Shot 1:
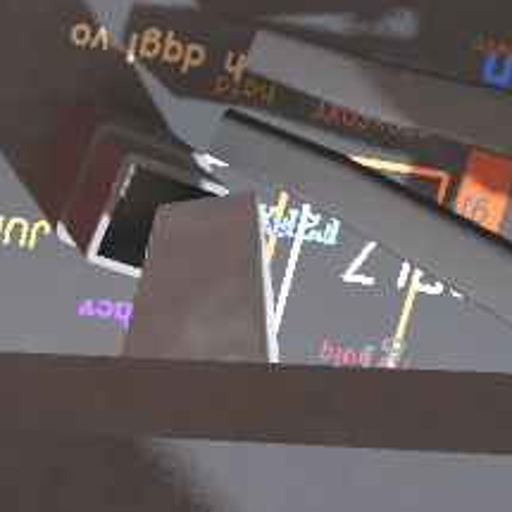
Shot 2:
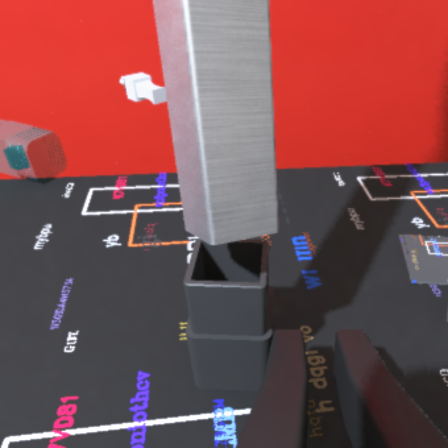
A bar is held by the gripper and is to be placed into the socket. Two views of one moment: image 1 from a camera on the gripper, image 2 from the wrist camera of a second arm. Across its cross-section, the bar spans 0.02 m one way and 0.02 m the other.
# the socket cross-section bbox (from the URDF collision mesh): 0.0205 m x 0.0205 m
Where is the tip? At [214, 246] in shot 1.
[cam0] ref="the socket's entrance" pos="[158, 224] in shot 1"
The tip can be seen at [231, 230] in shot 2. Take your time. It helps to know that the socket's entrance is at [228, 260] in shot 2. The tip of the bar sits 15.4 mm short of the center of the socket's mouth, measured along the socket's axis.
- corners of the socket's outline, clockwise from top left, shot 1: [132, 163], [221, 195], [183, 283], [95, 254]
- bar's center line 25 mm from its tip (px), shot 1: [211, 280]
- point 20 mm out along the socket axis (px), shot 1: [185, 252]
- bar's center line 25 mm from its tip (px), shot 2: [221, 131]
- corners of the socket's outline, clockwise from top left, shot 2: [201, 240], [263, 243], [259, 282], [190, 280]
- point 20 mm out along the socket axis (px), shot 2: [224, 202]
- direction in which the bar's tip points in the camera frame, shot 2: [0.04, 0.89, 0.45]
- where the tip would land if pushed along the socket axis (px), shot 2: [233, 274]
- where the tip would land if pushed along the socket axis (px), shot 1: [191, 225]

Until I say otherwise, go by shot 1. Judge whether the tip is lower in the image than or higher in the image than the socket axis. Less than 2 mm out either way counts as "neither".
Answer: neither

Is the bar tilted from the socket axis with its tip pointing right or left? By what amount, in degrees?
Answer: 18° right

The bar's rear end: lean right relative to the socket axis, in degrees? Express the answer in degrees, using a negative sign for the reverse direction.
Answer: -18

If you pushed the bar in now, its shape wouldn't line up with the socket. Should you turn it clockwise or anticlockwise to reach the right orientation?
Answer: Turn it clockwise.

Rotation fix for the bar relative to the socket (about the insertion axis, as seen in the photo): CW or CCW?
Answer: CW

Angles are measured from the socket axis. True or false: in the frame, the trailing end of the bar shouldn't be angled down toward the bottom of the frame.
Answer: False

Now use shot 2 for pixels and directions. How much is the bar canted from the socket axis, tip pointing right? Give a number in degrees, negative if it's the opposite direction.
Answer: 2

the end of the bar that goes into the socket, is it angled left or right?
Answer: right
